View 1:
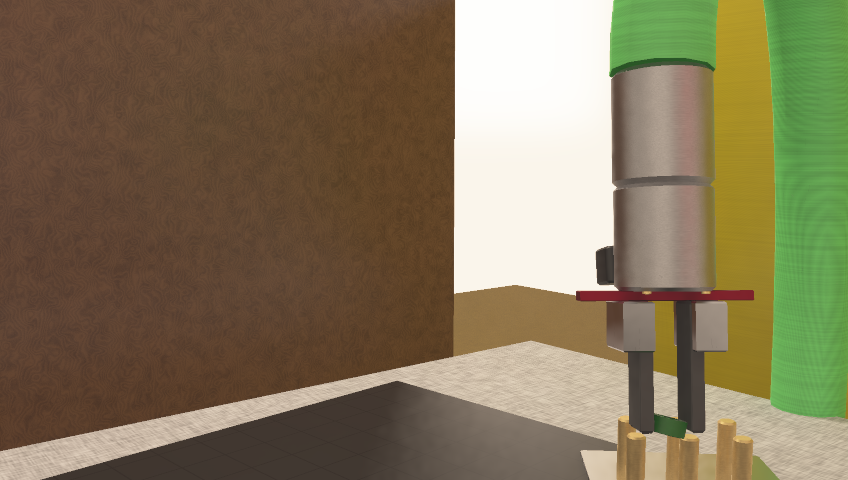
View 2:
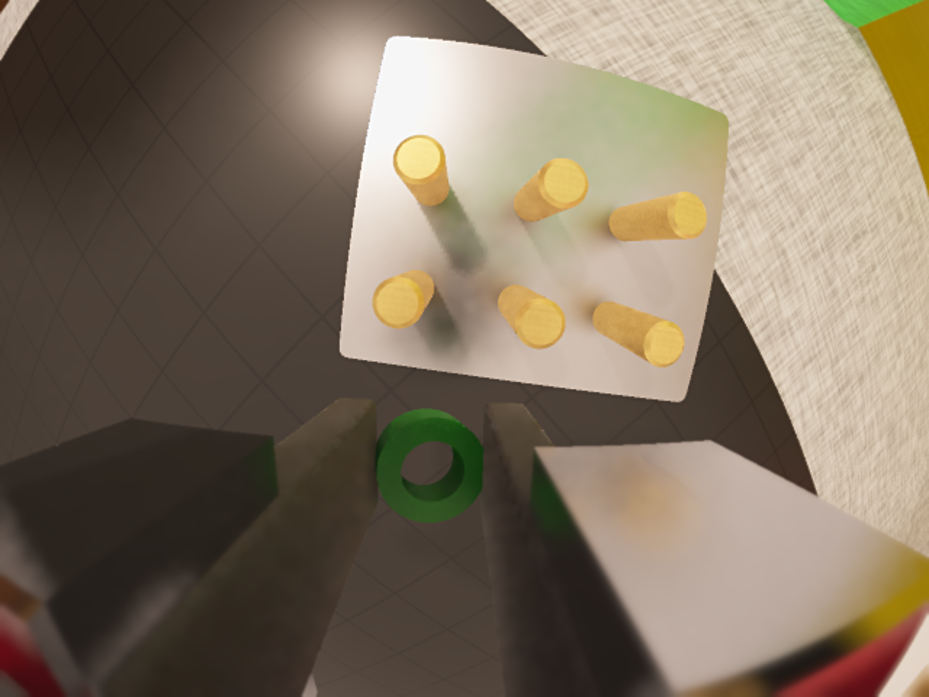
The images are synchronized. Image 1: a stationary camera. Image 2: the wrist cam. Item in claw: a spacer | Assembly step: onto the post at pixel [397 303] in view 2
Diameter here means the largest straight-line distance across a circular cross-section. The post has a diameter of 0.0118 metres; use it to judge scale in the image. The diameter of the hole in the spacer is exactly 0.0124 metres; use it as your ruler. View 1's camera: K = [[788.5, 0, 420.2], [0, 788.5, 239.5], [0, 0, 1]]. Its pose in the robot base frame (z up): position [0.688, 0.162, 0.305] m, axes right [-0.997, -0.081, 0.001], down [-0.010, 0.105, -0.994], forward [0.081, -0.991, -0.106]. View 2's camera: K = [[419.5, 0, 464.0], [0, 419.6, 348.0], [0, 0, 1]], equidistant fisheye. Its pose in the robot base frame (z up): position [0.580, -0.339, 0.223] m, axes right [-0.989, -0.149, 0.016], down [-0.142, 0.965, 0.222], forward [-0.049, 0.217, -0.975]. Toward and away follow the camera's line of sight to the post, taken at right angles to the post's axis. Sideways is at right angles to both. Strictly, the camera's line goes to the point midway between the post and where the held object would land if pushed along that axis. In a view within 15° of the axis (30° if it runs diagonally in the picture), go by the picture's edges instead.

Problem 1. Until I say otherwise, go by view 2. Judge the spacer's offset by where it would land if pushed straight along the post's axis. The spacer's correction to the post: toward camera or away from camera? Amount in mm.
Toward camera, 26.9 mm.
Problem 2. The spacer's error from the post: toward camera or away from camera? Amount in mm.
Away from camera, 26.9 mm.
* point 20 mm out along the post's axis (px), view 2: [381, 316]
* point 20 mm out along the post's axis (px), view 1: [637, 403]
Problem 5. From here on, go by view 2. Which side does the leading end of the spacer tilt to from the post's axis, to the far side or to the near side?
far side
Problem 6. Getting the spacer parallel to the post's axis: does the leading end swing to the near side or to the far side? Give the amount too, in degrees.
15° to the near side
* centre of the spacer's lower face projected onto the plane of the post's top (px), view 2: [428, 434]
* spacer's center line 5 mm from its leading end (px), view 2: [428, 465]
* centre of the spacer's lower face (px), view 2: [424, 457]
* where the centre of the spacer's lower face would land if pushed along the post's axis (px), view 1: [664, 453]
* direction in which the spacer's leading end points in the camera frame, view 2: [-0.26, -0.04, 0.96]
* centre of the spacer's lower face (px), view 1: [665, 433]
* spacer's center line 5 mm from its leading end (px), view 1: [667, 425]
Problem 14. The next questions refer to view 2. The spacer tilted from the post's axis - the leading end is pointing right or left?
left
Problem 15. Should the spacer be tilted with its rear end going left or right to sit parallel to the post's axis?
left
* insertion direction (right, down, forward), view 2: [-0.02, -0.22, 0.97]
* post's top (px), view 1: [636, 434]
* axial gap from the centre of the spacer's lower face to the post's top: 11.9 mm
